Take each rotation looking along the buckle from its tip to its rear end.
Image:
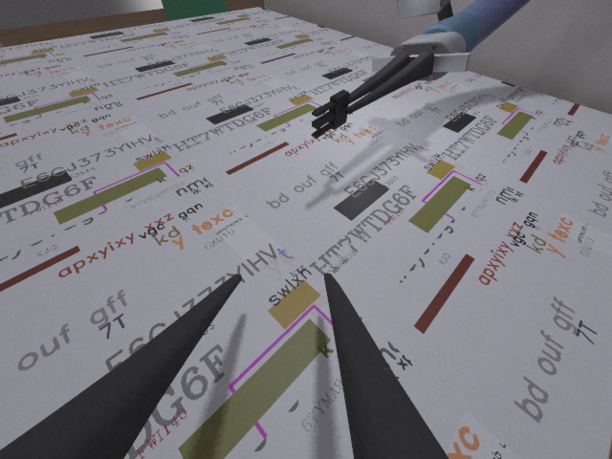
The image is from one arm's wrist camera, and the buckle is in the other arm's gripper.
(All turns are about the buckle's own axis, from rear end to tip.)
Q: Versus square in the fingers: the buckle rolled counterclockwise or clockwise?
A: Clockwise

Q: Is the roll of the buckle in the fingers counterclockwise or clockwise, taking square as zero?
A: Clockwise
